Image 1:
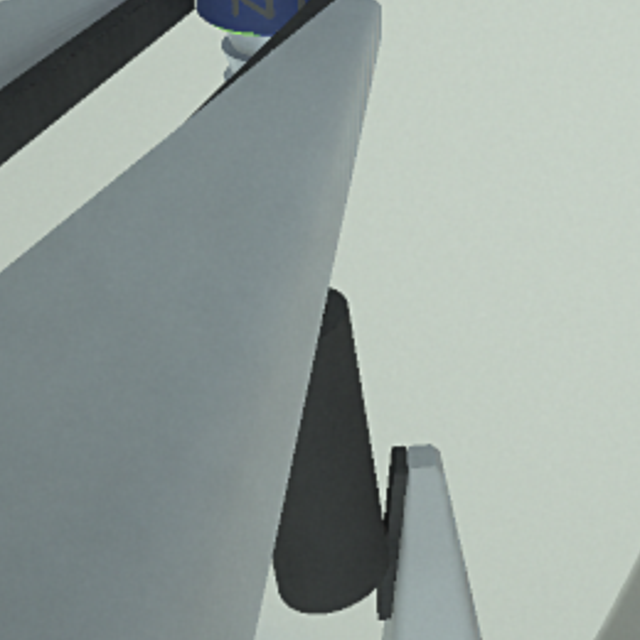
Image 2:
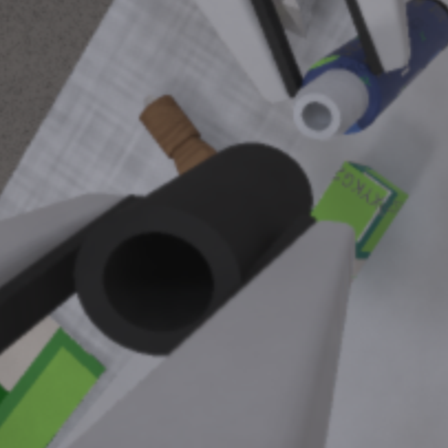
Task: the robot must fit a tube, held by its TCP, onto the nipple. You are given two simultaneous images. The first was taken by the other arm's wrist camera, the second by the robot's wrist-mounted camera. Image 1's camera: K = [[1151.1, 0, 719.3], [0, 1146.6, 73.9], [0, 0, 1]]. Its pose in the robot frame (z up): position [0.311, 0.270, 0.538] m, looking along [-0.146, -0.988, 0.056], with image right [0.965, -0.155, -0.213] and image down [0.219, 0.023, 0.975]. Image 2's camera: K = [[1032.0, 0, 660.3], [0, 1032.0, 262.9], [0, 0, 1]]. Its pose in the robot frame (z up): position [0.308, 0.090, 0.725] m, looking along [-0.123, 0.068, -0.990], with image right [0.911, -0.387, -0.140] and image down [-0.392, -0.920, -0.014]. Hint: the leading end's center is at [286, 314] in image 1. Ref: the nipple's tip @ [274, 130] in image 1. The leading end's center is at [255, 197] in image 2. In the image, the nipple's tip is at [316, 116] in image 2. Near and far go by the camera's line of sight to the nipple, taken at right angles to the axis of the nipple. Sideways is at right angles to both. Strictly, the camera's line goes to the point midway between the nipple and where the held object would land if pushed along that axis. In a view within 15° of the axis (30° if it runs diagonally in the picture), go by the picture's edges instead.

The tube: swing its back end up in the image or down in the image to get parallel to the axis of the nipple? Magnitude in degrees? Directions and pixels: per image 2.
Down, 6.5 degrees
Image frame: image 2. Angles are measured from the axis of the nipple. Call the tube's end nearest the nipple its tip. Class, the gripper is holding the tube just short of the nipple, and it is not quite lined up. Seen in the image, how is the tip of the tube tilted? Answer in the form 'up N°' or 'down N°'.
down 6.5°
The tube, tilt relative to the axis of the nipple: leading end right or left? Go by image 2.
Left
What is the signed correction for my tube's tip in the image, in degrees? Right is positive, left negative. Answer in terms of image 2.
7.2°
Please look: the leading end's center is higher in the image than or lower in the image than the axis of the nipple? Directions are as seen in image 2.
Lower
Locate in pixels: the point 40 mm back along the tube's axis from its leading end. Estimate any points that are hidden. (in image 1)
[330, 548]
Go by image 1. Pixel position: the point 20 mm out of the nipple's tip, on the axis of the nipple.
[282, 269]
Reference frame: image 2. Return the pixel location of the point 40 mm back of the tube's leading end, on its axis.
[171, 271]
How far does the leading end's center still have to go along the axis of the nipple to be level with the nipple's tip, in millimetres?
31 mm
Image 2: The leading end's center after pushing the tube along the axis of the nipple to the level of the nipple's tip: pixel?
[316, 141]
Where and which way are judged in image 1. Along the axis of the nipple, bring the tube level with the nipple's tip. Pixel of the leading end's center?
[275, 112]
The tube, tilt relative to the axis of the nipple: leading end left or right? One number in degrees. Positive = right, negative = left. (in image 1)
-6.1
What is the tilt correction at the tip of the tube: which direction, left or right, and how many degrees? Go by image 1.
Right, 6.1°
